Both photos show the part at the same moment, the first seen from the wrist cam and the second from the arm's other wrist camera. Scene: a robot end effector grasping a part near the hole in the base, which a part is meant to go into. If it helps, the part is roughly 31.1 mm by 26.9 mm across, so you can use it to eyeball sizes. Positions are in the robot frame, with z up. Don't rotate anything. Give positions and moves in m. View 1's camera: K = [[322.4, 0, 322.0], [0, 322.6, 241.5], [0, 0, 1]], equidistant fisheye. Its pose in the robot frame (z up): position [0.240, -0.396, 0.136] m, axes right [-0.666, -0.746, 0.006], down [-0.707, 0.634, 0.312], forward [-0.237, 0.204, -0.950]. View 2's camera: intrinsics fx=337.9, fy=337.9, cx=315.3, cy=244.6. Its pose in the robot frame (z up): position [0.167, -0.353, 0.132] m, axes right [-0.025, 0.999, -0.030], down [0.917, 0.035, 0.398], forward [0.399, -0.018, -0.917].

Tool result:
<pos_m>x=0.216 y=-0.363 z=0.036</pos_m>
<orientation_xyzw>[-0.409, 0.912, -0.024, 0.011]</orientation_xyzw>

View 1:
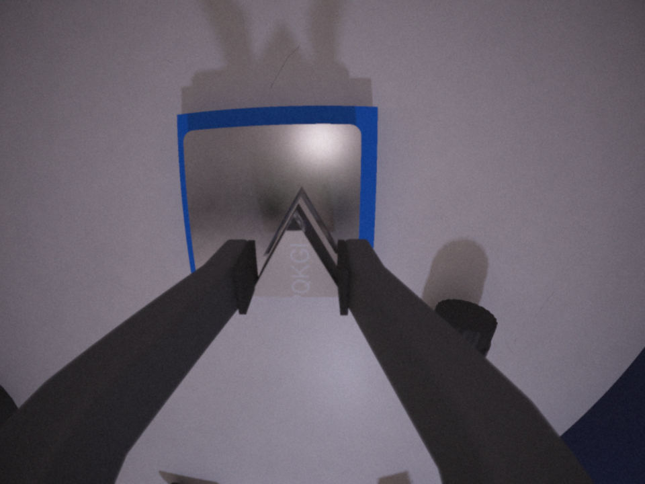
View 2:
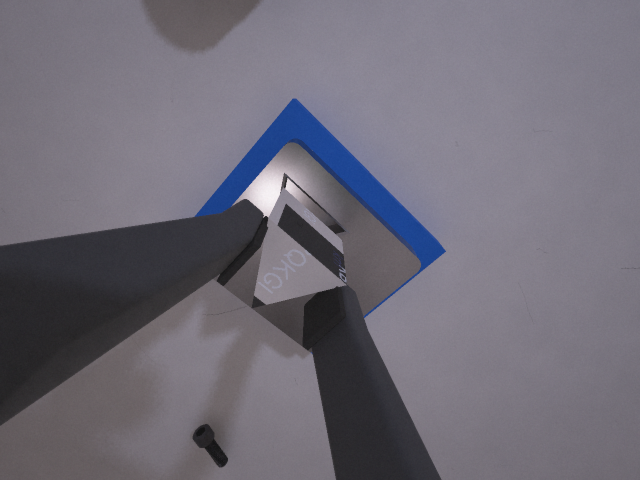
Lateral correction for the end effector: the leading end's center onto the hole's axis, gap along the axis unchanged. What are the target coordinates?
x=0.216 y=-0.363 z=0.036
